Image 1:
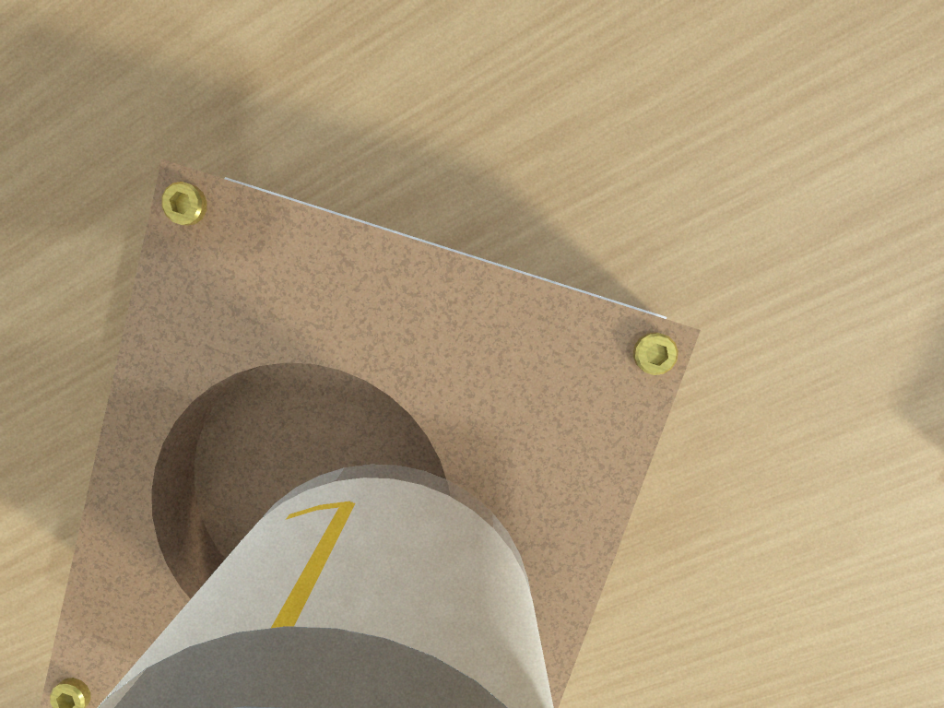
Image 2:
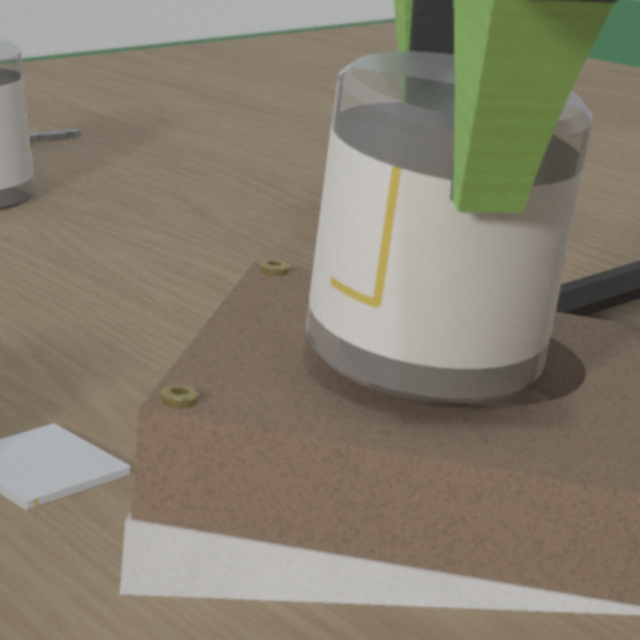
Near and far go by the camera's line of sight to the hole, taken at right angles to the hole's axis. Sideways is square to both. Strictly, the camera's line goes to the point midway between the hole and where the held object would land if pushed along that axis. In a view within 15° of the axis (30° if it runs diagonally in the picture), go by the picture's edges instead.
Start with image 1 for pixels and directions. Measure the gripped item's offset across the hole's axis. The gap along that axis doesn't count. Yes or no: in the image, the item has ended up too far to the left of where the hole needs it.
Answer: No

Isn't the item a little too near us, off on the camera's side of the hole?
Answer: No

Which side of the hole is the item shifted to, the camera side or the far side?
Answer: The far side, 2.5 mm.

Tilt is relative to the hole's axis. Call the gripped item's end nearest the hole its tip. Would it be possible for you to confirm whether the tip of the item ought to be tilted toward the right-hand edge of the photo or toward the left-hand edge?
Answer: It ought to be tilted toward the right-hand edge.

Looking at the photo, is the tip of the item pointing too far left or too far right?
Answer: It's pointing too far left.

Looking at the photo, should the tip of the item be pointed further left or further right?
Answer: It should be pointed further right.

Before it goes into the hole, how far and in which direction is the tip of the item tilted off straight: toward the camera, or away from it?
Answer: 2° away from the camera

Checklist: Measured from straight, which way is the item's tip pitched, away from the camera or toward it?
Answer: The tip is pitched 2° away from the camera.

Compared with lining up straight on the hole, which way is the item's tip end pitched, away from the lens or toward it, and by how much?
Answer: Away from the lens, 2°
